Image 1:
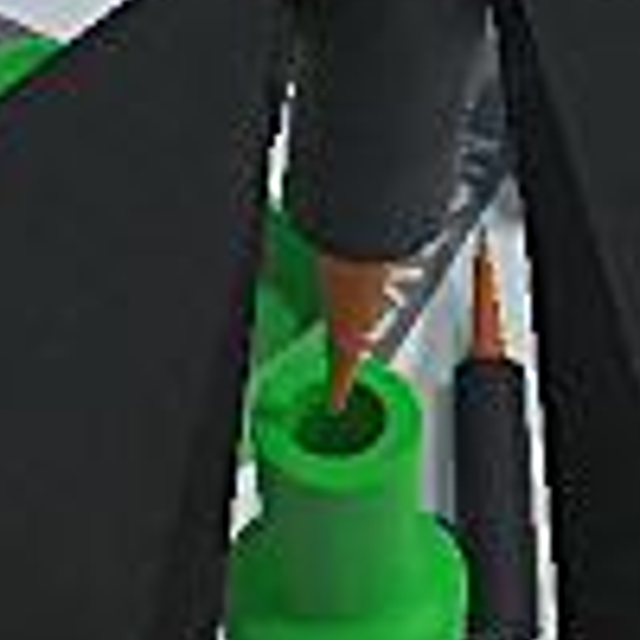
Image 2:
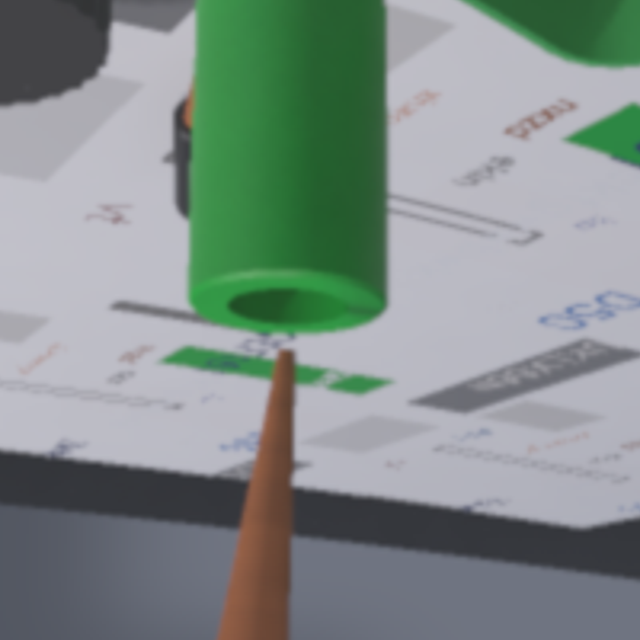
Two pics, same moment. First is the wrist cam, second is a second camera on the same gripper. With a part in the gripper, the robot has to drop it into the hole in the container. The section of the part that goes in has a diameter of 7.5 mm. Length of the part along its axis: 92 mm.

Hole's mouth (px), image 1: (335, 417)
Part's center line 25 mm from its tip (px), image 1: (355, 270)
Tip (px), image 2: (287, 351)
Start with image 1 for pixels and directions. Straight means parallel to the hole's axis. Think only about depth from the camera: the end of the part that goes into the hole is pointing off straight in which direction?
Away from the camera
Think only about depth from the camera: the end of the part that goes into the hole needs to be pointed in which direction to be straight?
Toward the camera
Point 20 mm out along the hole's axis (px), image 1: (331, 311)
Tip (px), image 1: (334, 405)
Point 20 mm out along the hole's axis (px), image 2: (282, 547)
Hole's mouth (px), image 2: (287, 307)
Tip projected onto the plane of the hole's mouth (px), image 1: (335, 425)
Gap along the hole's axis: 4 mm
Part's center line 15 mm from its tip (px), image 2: (266, 531)
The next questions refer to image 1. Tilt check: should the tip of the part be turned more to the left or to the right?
right
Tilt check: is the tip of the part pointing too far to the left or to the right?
left
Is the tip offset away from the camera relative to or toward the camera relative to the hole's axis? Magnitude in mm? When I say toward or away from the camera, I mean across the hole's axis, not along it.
1 mm toward
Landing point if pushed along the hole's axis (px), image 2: (287, 303)
